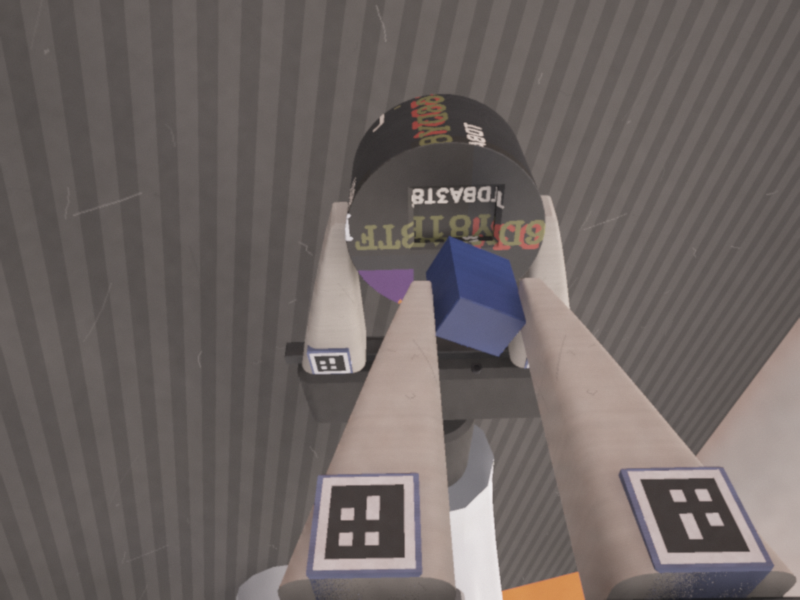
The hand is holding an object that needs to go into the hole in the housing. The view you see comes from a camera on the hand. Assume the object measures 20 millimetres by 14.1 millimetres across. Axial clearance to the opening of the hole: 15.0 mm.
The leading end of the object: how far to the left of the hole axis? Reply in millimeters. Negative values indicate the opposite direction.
-1.1
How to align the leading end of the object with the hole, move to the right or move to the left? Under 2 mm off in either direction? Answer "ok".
ok
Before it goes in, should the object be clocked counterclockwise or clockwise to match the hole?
counterclockwise
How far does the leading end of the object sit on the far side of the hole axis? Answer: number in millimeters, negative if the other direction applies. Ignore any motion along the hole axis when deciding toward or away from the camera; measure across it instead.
+7.2
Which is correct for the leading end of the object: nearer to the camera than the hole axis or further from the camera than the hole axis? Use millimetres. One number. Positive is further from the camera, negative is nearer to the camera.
+7.2
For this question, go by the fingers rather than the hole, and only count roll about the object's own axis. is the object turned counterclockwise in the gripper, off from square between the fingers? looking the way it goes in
no
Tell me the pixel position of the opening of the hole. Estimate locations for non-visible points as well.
[455, 218]
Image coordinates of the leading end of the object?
[467, 265]
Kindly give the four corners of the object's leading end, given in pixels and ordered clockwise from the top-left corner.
[448, 235], [508, 259], [483, 293], [425, 271]
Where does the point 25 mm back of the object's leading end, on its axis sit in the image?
[479, 324]
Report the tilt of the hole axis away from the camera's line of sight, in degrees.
32.5 degrees
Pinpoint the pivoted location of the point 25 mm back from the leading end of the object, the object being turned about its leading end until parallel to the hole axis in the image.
[477, 324]
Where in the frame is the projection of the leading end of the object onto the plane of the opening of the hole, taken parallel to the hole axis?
[462, 236]
